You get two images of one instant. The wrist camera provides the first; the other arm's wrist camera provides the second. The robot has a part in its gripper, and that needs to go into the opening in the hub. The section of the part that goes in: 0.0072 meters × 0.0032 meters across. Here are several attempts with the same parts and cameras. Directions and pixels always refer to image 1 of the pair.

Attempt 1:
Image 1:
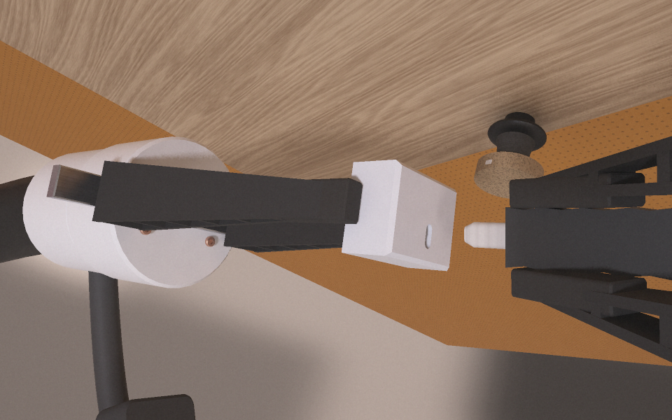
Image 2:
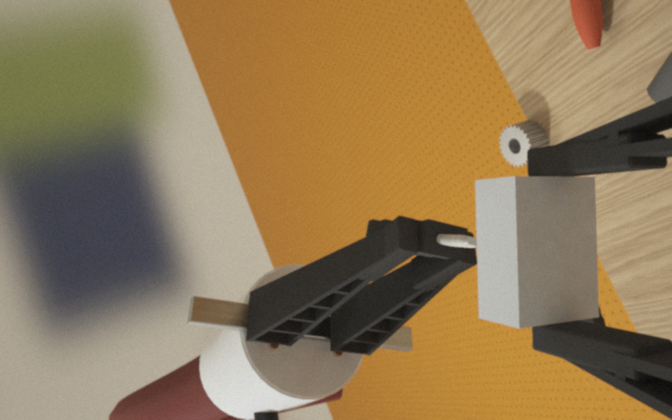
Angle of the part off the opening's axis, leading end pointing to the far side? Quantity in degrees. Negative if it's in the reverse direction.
0
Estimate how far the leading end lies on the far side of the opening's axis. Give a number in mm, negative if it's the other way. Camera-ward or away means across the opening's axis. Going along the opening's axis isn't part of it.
-0.6
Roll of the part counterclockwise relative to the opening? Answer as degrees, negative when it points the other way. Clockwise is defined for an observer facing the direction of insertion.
+13
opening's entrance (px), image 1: (428, 236)

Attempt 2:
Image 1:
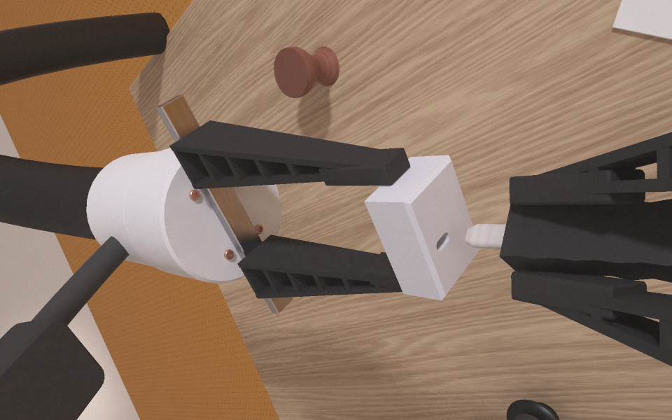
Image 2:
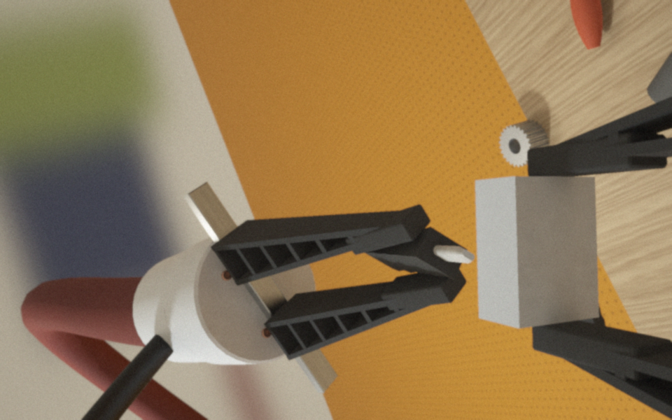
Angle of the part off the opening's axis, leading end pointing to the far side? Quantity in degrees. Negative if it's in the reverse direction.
-1
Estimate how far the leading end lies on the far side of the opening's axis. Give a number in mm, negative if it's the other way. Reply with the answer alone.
-4.3
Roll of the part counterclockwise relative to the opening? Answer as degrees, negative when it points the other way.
+30
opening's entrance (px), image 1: (442, 241)

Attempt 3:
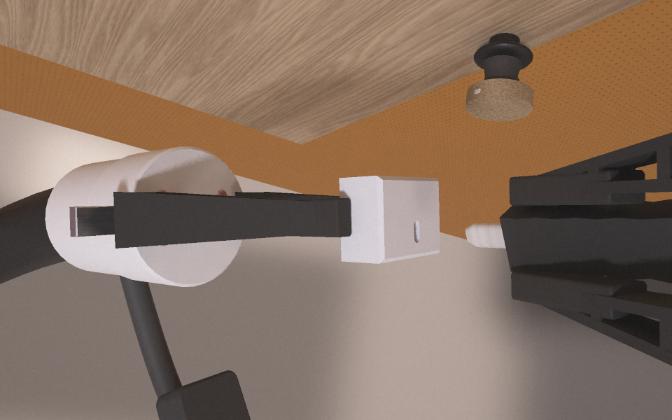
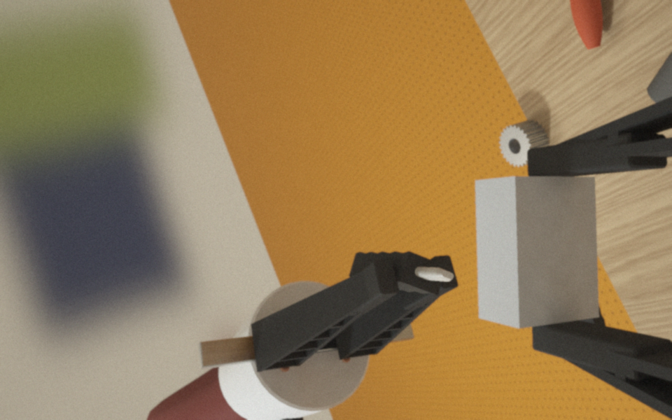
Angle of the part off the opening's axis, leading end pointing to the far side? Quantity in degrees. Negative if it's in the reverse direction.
+3
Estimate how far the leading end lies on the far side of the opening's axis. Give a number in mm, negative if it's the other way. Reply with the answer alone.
-11.7
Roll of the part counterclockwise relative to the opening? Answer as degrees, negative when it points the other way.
+22
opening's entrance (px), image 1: (416, 231)

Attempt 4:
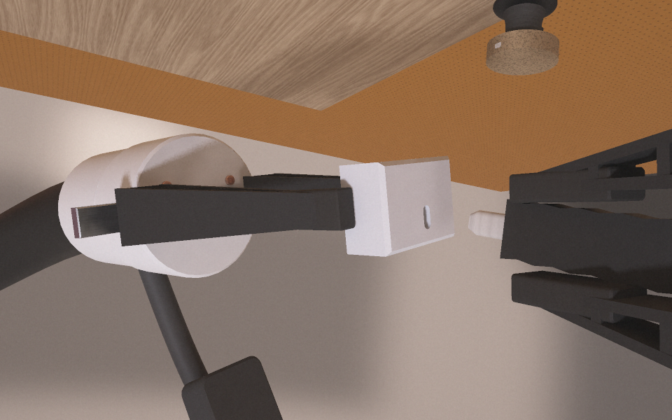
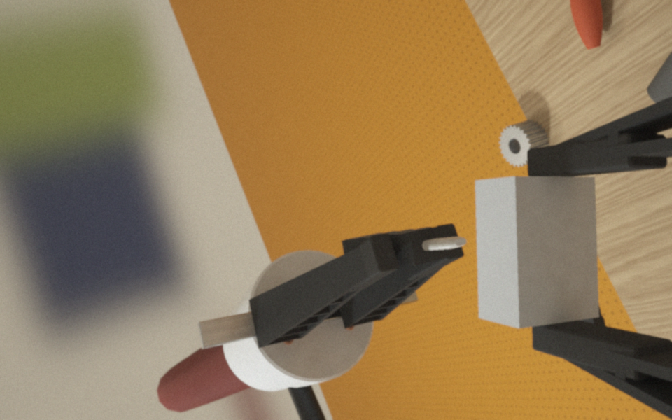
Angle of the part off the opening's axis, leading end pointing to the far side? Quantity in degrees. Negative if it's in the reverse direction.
+4
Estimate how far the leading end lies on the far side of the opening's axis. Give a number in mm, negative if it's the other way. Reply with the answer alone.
-0.7
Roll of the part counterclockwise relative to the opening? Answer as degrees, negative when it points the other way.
-7
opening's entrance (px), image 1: (427, 217)

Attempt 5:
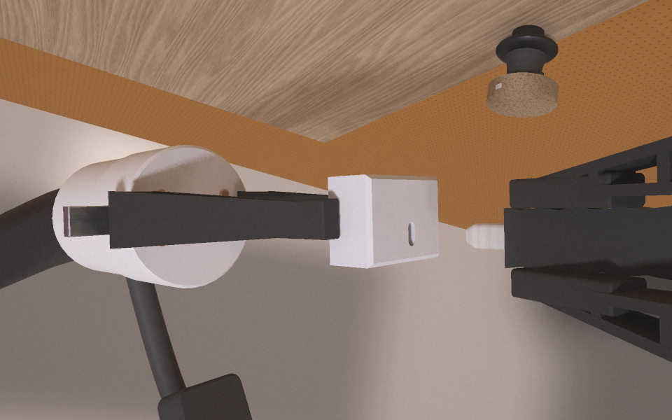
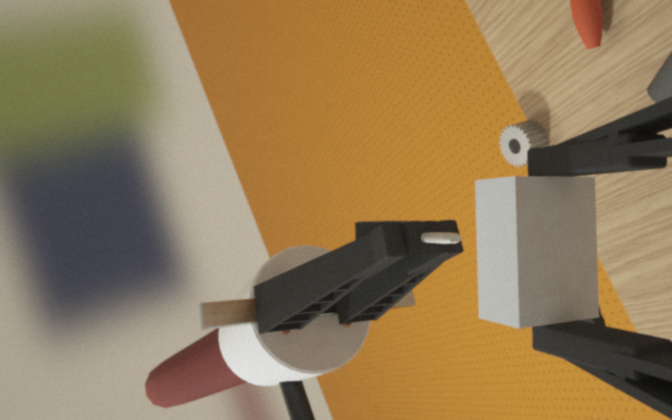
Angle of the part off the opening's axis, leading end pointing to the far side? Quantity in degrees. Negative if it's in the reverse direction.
0
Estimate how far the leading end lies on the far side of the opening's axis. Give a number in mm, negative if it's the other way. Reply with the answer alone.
0.0
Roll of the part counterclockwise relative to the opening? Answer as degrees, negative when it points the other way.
0
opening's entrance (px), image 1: (411, 234)

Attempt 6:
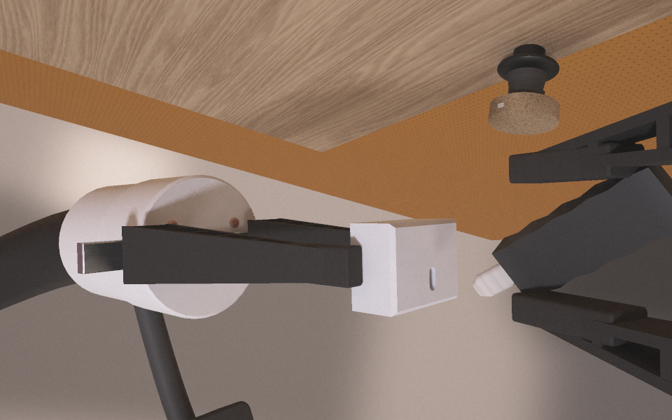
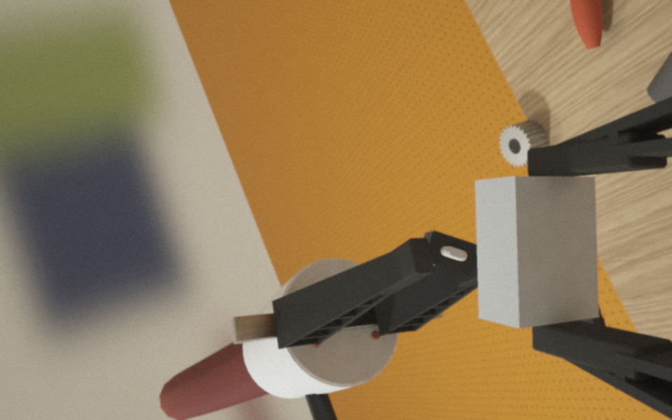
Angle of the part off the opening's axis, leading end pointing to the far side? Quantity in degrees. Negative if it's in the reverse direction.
+9
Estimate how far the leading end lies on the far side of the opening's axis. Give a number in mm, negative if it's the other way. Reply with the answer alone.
-4.3
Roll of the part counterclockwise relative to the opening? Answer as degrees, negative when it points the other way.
+21
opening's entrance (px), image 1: (432, 278)
